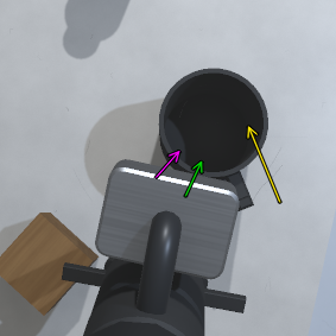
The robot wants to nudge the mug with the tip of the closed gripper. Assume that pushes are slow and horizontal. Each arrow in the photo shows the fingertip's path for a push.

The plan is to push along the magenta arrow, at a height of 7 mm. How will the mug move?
It slides, and turns clockwise by about 10° (seen from above).
